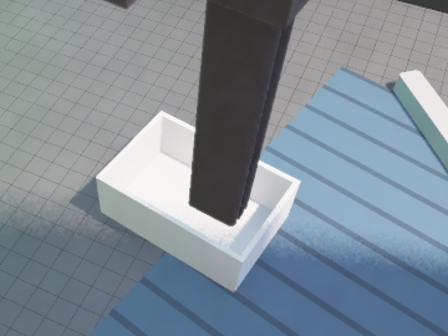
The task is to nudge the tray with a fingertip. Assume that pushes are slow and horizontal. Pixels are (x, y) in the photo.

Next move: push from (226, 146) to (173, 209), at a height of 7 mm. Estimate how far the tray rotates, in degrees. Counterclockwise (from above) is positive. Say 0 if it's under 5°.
18
